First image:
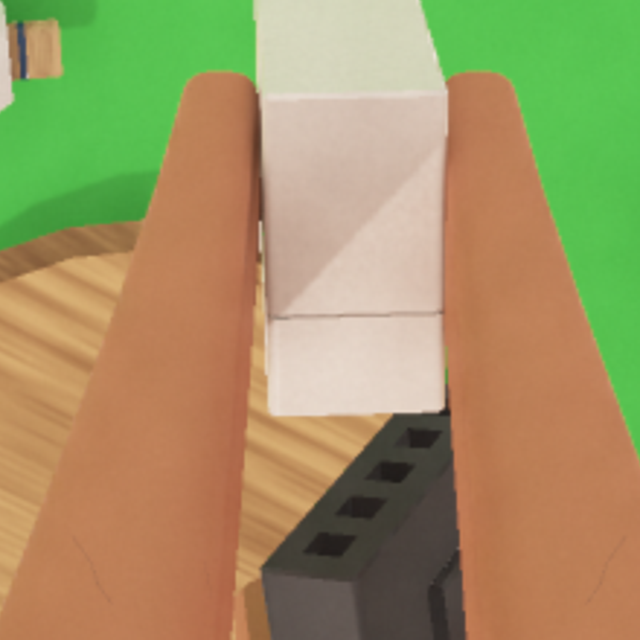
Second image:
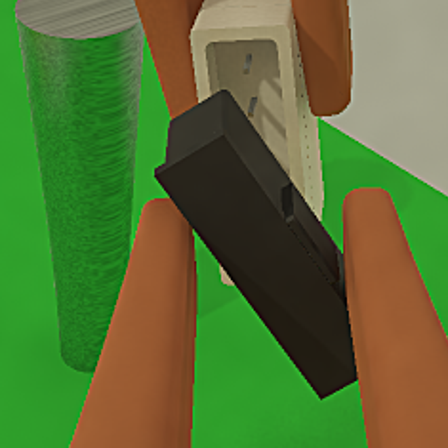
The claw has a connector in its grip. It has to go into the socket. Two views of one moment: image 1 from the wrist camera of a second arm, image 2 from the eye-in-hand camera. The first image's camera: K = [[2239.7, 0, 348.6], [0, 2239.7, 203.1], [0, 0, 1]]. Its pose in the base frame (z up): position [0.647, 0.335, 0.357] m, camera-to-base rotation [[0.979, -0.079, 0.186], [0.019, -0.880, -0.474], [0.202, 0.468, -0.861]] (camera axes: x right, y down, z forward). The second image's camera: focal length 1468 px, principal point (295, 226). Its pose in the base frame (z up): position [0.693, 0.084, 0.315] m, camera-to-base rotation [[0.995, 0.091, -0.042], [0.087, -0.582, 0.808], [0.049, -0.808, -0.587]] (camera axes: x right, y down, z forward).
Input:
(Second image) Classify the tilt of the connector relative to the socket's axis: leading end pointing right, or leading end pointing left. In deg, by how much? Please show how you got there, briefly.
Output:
Leading end at (271, 209)
10 mm back along its center line: (273, 247)
If it were straight, that would be at (262, 249)
The difference has a component of 9.5 px right
At about 8.62 px/mm, that's 9.5 / 8.62 = 1.1 mm
Its tail end leans asin(1.1 / 10) = 6° that way, so its leading end points left
So: left, 6°

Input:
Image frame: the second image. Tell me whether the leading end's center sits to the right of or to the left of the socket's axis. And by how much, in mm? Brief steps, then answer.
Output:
Leading end at (271, 209), socket at (253, 161)
Gap along the axis ≈ 14.4 mm
Pushed straight in, it lands at (281, 159)
Its miss has a component of 26.5 px right
Scale that way ≈ 7.65 px/mm
Offset = 26.5 / 7.65 = 3.5 mm
So: right, 3.5 mm

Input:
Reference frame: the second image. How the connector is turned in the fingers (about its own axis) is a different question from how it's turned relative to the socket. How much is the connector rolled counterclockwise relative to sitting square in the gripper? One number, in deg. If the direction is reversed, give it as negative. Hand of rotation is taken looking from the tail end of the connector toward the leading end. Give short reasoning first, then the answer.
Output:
Across its leading end, its midline runs from (241, 227) to (300, 192)
Square in the fingers, that would run from (236, 211) to (305, 208)
So it's rolled about 30° counterclockwise
So: 30

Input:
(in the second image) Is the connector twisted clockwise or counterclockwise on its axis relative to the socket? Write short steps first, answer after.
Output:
Across its leading end, its midline runs from (241, 227) to (300, 192)
Matched to the socket, that would run from (236, 213) to (305, 206)
So it's rolled about 27° counterclockwise
So: counterclockwise

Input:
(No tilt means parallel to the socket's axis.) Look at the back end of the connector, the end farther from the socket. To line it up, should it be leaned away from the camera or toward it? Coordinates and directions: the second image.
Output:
Away

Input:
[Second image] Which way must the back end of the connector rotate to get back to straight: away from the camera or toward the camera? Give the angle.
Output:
Away from the camera, 3°

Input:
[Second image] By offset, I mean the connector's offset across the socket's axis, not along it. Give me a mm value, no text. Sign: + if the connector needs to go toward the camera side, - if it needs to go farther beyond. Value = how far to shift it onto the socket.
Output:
-1.2

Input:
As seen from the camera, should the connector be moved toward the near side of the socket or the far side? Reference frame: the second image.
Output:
far

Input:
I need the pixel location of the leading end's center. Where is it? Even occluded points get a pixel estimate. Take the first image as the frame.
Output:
(390, 471)

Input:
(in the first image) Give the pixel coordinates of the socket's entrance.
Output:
(344, 309)

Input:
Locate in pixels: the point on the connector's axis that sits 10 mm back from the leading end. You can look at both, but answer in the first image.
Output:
(405, 579)

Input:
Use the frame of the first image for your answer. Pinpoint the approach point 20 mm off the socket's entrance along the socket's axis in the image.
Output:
(346, 533)

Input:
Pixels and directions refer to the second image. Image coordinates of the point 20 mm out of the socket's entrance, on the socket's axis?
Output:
(236, 233)

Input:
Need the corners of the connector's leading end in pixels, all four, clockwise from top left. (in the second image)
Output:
(165, 122), (225, 85), (369, 292), (312, 324)

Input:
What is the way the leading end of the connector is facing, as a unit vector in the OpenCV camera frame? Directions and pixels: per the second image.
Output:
[-0.04, -0.45, 0.89]

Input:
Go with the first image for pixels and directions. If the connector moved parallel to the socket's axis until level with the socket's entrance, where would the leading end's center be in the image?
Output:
(390, 309)

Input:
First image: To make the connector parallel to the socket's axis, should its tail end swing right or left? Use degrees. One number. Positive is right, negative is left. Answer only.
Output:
-7

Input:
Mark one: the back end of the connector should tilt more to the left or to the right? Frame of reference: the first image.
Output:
left
